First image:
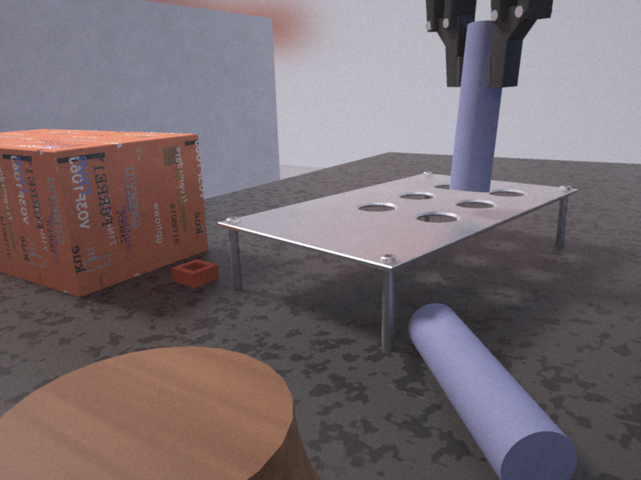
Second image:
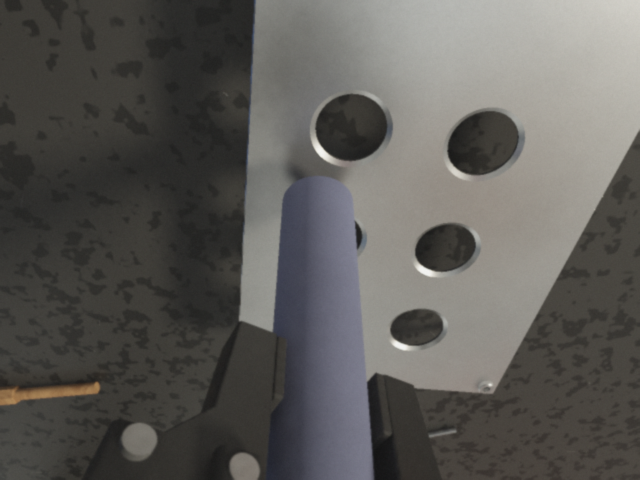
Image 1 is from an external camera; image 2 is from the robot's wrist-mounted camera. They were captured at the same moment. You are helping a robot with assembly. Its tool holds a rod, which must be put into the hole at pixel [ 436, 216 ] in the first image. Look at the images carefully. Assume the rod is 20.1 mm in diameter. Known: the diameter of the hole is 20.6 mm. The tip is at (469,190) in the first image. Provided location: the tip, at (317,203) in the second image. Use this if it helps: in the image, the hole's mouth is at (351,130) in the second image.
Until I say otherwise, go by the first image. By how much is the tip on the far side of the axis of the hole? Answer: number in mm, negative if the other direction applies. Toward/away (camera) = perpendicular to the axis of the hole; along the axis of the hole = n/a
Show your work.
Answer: The first image: tip at (469,190), hole at (436,216)
The second image: tip at (317,203), hole at (351,130)
Let g be the gap along the axis, d the offset away from the first image's camera, and s the offset to the right in the first image
s ≈ 15.5 mm
In the first image it looks 14.0 mm out along the axis: 0.97 g + 0.24 d - 0.01 s = 14.0
In the second image it looks 18.5 mm out along the axis: 0.42 g + 0.89 d + 0.2 s = 18.5
Solving: g = 11.7 mm, d = 11.8 mm
Final answer: 11.8
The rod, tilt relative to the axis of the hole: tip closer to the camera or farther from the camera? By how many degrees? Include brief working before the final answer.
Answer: If it were straight, the rod would be seen about 79° from end-on
It's seen about 87° from end-on
Its tail end leans 87 - 79 = 8° farther from the camera, so its tip points closer to the camera
Final answer: 8° closer
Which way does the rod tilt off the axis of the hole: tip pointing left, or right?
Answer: left
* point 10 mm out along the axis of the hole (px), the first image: (437,197)
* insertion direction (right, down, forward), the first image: [0.03, 0.96, 0.28]
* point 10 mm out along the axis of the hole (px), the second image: (353,146)
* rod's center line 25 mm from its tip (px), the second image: (317,270)
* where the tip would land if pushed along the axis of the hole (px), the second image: (317,183)
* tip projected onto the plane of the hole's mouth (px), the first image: (468,212)
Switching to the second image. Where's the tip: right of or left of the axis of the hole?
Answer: left
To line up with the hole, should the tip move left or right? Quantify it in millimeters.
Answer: 11.1 mm right
